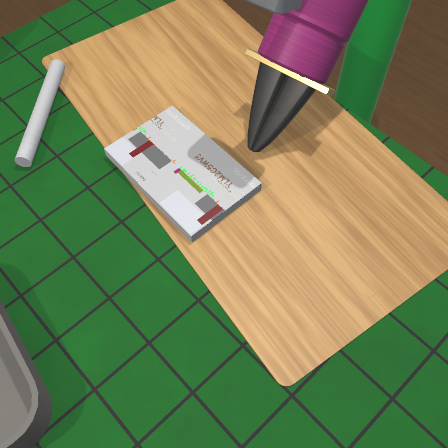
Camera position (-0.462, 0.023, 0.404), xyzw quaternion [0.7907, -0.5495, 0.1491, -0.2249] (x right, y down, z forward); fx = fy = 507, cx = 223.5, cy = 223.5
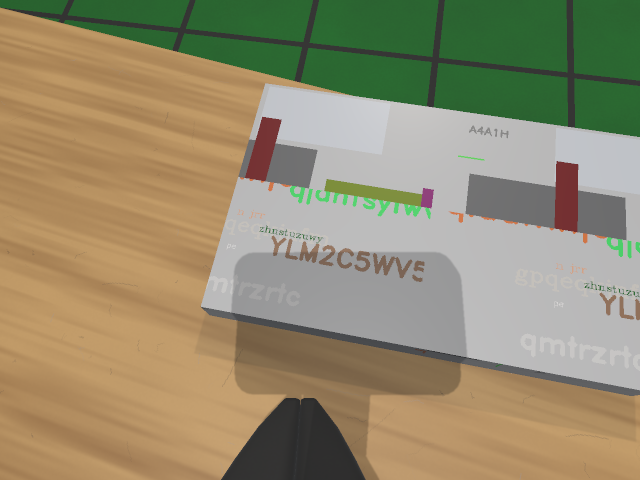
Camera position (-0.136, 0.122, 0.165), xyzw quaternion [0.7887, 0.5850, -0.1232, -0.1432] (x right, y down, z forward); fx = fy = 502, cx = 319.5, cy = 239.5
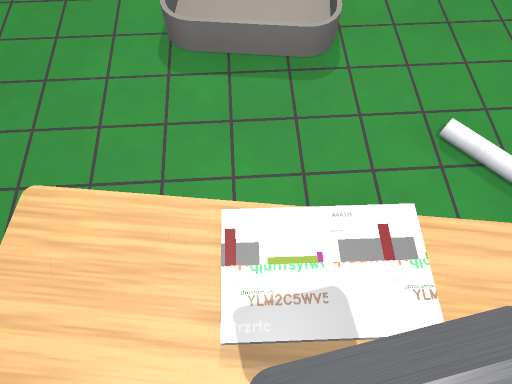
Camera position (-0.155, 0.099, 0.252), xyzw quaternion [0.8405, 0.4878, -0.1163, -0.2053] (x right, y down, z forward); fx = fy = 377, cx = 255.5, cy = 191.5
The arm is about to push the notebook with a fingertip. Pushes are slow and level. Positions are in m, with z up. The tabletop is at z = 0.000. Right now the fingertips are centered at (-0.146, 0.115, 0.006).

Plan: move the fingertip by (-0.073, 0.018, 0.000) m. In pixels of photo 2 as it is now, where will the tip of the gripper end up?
(293, 189)

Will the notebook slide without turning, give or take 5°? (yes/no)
no

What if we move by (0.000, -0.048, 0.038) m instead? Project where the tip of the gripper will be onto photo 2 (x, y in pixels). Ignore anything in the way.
(81, 468)

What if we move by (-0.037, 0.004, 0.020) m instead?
(273, 274)
